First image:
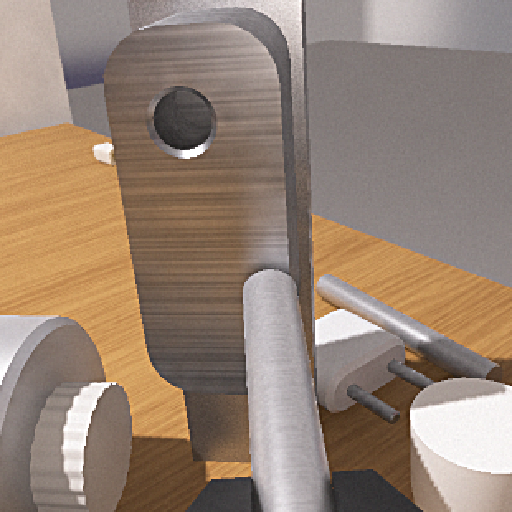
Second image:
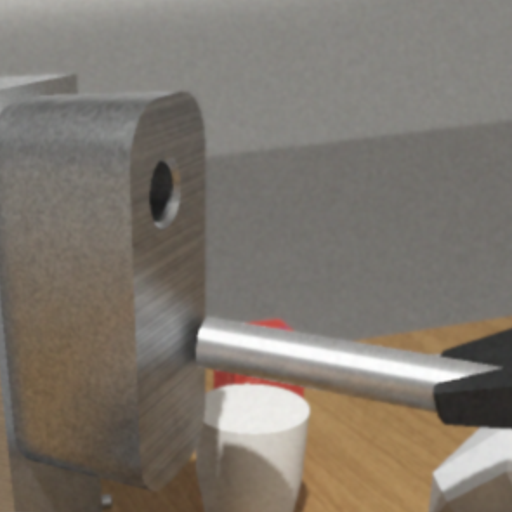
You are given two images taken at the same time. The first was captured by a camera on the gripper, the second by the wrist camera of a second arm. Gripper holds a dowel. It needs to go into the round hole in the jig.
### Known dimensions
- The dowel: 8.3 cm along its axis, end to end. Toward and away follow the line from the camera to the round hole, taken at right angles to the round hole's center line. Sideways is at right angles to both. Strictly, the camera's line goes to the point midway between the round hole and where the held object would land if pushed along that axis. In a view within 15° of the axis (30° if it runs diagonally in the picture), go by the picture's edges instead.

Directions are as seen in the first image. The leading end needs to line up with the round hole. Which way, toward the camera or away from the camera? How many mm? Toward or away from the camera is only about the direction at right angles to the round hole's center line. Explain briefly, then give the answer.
The first image: leading end at [269, 291], round hole at [181, 122]
The second image: leading end at [203, 341], round hole at [165, 192]
Let g be the gap along the axis, d the offset away from the first image's camera, and s the offset to the right in the first image
s ≈ 26.8 mm
In the first image it looks 13.5 mm out along the axis: 0.33 g + 0.88 d - 0.34 s = 13.5
In the second image it looks 10.1 mm out along the axis: 0.9 g - 0.09 d + 0.42 s = 10.1
Solving: g = 1.2 mm, d = 25.2 mm
Answer: Toward, 25.2 mm
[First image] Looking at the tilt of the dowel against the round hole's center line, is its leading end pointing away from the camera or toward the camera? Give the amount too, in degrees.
Toward, 2°
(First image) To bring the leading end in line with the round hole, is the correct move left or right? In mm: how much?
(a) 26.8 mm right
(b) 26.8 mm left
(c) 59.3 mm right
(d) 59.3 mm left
b
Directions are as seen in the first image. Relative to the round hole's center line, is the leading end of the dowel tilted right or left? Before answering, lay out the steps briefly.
Leading end at [269, 291]
30 mm back along its center line: [282, 405]
If it were straight, that would be at [252, 390]
The difference has a component of 34.7 px right
At about 6.48 px/mm, that's 34.7 / 6.48 = 5.4 mm
Its tail end leans asin(5.4 / 30) = 10° that way, so its leading end points left
Answer: Left
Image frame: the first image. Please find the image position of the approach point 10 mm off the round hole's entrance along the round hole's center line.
[168, 138]
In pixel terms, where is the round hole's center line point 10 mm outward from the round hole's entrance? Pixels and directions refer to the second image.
[217, 194]
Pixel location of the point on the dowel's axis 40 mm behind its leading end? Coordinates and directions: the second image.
[408, 379]
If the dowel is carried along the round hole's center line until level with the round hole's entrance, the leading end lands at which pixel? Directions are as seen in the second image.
[198, 341]
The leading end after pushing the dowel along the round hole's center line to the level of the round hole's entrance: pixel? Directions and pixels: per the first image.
[270, 289]
